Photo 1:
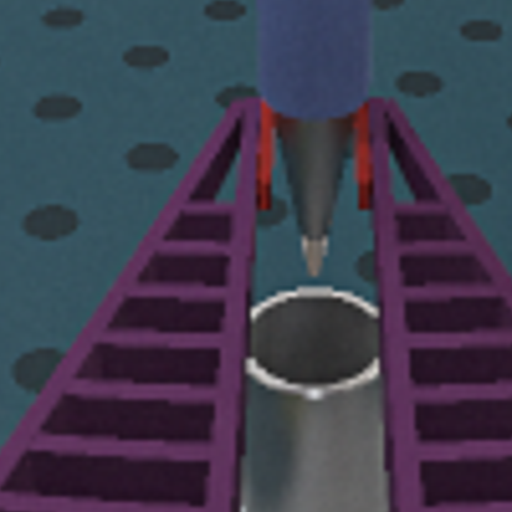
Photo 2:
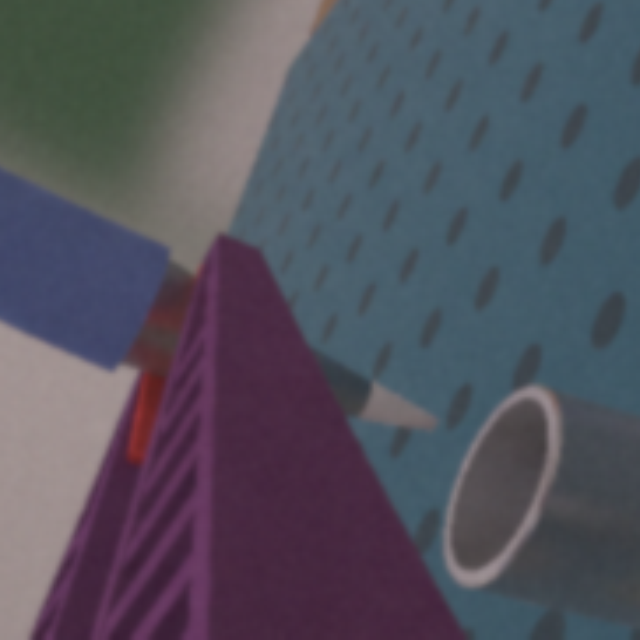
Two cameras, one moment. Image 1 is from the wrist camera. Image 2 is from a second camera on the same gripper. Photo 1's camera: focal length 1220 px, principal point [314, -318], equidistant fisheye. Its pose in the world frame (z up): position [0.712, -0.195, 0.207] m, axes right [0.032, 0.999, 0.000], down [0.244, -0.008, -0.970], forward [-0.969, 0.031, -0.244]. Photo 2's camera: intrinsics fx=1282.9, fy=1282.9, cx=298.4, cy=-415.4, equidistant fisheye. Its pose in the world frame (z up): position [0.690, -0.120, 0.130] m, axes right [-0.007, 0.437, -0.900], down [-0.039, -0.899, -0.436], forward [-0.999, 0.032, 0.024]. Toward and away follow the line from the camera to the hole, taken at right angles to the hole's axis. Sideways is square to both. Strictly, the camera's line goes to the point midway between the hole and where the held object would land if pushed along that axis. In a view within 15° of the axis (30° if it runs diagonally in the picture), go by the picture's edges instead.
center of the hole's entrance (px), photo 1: [314, 338]
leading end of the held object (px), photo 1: [314, 272]
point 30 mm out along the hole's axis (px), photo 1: [314, 185]
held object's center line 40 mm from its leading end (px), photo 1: [314, 52]
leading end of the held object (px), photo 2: [434, 424]
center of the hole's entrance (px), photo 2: [497, 484]
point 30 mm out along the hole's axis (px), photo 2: [231, 390]
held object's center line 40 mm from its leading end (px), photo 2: [87, 286]
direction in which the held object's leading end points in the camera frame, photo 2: [0.90, 0.44, -0.02]
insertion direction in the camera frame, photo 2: [0.90, 0.44, -0.02]
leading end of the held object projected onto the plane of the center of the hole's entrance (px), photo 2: [489, 442]
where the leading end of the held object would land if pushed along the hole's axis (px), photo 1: [314, 304]

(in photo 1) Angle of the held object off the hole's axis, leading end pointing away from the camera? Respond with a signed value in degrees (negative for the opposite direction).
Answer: 0

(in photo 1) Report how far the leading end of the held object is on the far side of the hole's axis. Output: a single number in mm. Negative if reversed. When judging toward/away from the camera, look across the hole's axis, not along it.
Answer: +7.6

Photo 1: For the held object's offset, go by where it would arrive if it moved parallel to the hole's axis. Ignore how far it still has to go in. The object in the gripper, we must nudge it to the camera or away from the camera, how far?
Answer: To the camera, 7.6 mm.
